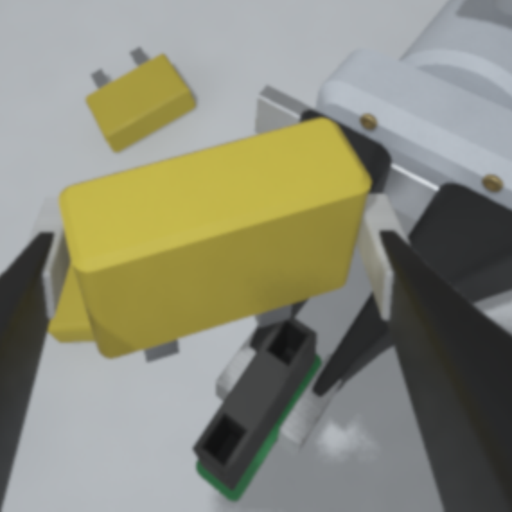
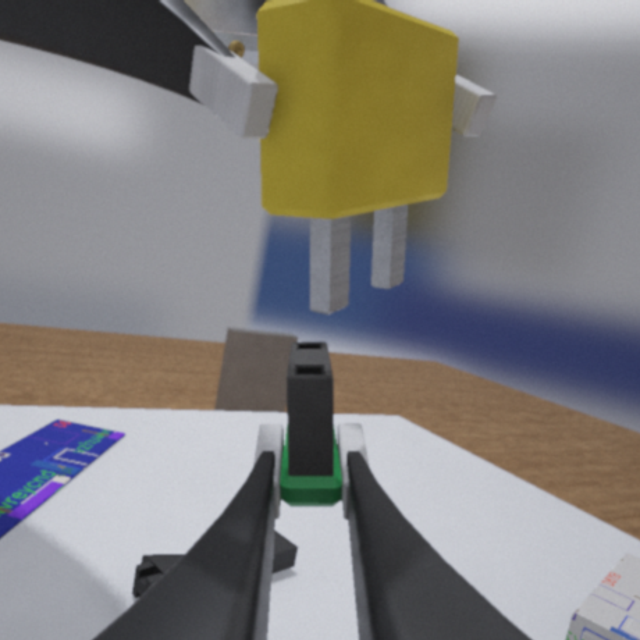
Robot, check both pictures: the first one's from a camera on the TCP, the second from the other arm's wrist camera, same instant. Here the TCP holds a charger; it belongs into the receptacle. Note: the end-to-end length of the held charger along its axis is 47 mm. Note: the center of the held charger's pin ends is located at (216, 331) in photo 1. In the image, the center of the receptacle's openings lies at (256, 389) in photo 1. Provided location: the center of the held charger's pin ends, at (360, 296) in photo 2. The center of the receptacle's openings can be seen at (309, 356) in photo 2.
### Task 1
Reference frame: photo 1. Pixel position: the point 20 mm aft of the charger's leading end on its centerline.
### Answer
(215, 278)
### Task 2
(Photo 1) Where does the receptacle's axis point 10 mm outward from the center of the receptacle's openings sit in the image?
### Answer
(254, 375)
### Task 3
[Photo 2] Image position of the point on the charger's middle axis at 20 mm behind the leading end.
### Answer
(364, 188)
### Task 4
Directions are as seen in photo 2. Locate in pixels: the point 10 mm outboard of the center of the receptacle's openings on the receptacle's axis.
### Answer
(308, 306)
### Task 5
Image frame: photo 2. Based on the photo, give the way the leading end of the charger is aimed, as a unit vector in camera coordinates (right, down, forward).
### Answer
[0.02, 0.95, 0.32]
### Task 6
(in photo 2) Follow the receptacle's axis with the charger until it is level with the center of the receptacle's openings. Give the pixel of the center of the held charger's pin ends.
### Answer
(360, 358)
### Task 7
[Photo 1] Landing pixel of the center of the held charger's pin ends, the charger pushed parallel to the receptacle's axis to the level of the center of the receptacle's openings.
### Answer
(221, 350)
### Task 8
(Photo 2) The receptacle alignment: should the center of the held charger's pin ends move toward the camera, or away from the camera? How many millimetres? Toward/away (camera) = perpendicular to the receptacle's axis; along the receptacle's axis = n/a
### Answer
1 mm away
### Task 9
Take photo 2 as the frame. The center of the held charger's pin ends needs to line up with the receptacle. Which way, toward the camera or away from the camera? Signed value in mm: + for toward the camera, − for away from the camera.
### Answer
-1
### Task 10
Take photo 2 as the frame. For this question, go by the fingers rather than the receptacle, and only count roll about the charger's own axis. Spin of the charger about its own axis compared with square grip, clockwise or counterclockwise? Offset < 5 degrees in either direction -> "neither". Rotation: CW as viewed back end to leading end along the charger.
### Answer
Counterclockwise
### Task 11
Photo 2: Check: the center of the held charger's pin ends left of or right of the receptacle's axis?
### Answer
Right
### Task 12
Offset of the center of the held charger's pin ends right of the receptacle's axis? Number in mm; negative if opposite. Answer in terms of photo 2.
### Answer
10
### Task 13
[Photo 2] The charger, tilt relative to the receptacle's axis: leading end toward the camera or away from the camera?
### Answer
Away
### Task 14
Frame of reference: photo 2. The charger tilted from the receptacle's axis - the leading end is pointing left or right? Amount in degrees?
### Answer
1 degree left
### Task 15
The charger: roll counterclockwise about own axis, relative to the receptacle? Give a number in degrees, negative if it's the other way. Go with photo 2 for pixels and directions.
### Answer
-35
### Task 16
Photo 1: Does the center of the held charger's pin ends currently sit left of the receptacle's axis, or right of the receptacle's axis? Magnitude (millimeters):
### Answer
5 mm left
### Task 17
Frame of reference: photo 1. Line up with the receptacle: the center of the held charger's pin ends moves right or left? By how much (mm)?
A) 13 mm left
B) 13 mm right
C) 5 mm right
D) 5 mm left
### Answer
C
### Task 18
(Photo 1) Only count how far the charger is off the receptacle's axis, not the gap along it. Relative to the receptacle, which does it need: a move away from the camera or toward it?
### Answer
toward
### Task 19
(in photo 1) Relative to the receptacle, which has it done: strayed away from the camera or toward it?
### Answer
away
